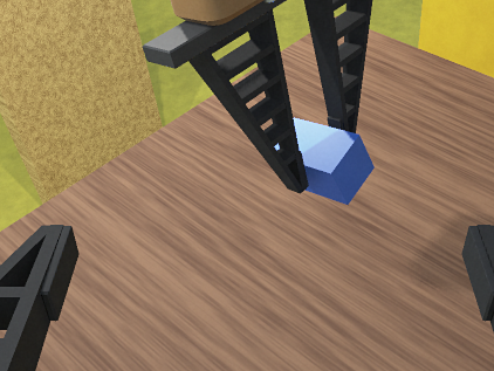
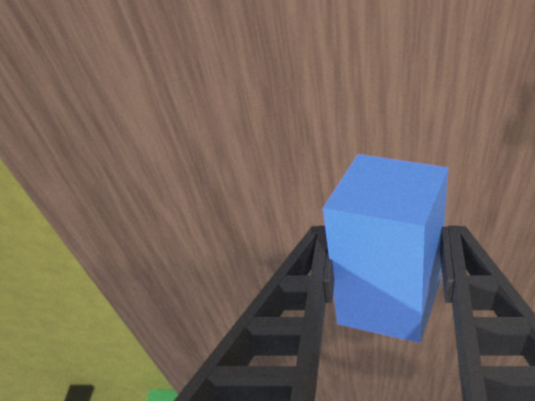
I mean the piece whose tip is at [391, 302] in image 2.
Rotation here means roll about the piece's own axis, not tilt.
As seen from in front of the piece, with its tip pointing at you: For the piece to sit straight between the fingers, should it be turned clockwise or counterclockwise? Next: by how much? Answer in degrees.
17.2 deg clockwise
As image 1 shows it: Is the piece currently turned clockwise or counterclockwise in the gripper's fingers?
counterclockwise
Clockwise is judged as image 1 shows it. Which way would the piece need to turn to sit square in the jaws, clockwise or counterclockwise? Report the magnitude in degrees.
17.2 deg clockwise
